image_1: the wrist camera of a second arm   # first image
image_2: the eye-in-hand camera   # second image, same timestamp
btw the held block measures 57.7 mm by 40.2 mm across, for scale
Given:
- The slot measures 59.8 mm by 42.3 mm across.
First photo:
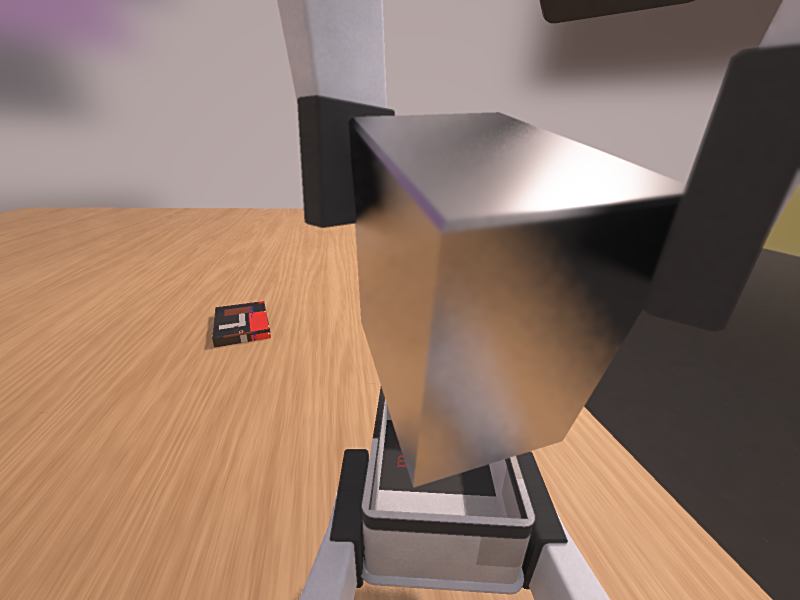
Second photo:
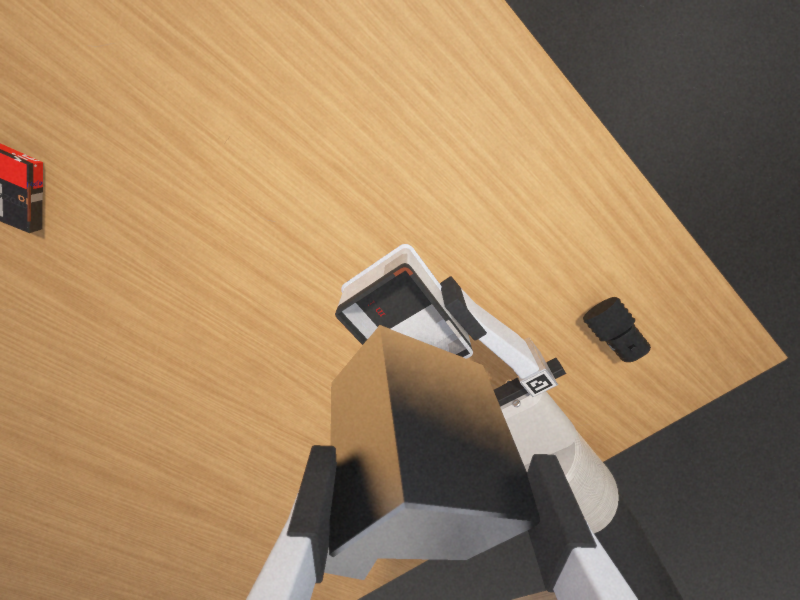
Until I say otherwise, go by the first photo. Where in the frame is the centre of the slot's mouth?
(440, 429)
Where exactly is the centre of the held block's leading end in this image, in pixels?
(445, 374)
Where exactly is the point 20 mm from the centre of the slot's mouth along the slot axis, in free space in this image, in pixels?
(445, 382)
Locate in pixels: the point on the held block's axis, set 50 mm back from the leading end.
(470, 223)
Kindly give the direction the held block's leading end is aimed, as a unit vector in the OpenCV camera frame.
[-0.02, 0.78, 0.62]
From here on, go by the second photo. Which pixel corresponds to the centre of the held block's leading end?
(408, 372)
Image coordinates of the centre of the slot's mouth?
(405, 334)
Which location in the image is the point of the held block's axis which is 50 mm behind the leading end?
(431, 486)
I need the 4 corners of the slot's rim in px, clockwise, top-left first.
(337, 314), (405, 270), (470, 353), (406, 387)
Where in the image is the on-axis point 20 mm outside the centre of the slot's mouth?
(405, 358)
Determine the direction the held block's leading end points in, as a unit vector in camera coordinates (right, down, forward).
[-0.14, -0.64, 0.75]
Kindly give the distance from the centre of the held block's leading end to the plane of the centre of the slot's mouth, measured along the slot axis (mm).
25.7 mm
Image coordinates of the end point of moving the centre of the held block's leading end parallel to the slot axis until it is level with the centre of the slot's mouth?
(408, 339)
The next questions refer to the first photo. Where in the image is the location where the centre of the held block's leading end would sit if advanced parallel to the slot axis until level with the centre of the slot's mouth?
(439, 437)
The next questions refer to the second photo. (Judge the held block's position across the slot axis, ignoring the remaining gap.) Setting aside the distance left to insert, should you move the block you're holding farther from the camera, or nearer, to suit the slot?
Nearer
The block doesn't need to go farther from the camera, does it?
No, it doesn't.
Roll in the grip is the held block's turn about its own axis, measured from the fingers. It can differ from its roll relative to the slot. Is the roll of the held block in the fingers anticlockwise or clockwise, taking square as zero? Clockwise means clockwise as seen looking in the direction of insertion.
Clockwise
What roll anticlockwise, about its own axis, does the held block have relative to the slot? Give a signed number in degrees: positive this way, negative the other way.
20
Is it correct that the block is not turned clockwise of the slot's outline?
Yes
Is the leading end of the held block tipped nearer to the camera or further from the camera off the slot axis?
Nearer
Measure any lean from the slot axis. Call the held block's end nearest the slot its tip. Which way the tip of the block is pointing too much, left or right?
It points too much to the left.
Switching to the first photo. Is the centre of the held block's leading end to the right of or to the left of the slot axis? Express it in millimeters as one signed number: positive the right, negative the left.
-0.1
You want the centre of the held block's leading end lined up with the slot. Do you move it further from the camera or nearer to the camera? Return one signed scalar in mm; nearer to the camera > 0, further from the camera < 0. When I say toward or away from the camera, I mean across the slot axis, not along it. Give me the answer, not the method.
-3.5
